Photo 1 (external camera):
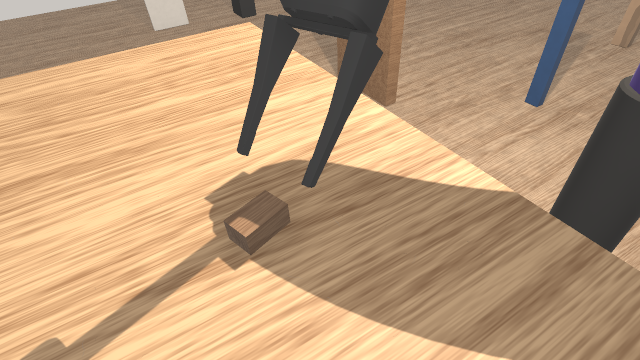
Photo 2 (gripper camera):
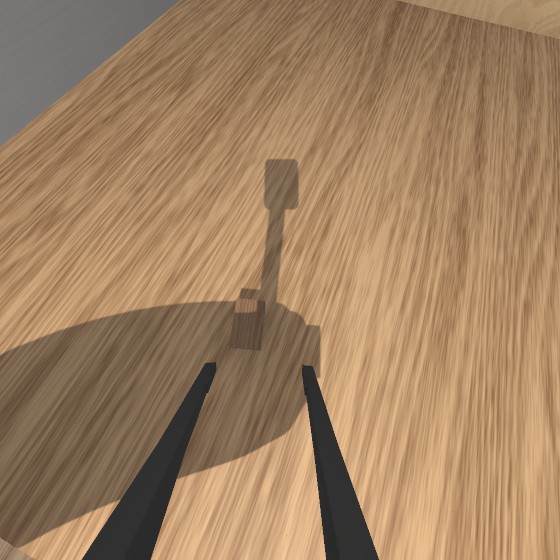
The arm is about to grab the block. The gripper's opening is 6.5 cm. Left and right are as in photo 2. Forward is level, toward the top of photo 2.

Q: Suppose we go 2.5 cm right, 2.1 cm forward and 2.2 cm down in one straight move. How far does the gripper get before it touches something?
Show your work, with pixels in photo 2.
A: Path of the gripper's tip: (259, 367) to (289, 340)
Height above the table: 3.3 cm to 1.1 cm
After 2.5 cm, a finger hits the block at (240, 347).
Answer: About 2.5 cm
